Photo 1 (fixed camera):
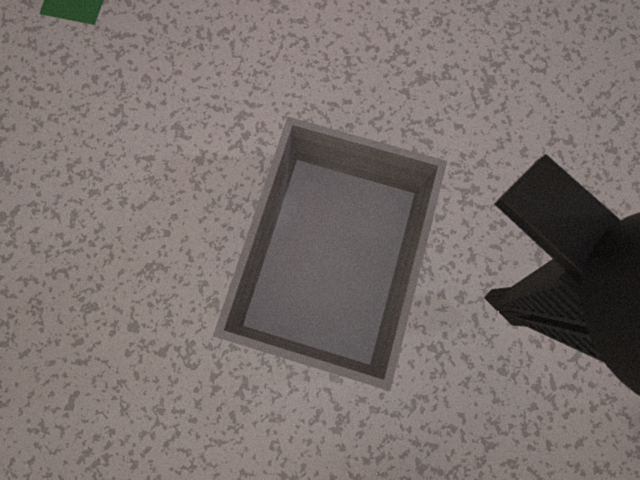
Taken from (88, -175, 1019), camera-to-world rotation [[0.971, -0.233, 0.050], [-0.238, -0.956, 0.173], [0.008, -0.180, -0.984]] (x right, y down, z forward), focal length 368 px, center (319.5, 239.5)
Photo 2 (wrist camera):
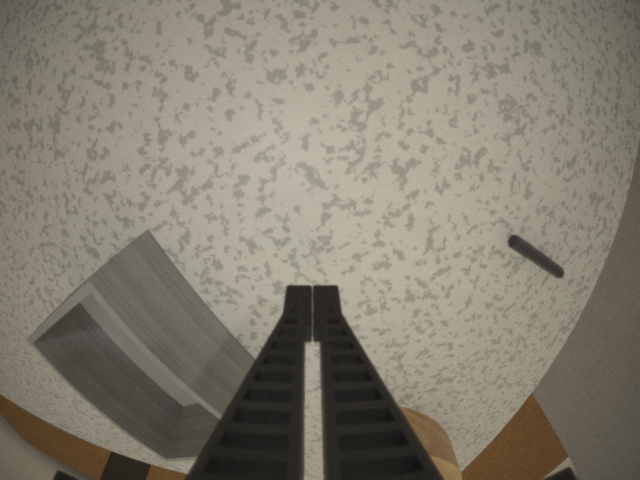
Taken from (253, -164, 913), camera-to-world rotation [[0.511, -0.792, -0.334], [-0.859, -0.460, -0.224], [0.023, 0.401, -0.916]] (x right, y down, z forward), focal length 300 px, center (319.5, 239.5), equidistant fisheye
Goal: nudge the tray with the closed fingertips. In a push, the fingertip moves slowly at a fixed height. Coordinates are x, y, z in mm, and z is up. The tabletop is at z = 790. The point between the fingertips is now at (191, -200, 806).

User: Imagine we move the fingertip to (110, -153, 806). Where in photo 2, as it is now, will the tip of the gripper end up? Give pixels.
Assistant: (167, 356)

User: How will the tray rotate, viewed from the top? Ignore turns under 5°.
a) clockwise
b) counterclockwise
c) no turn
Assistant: c
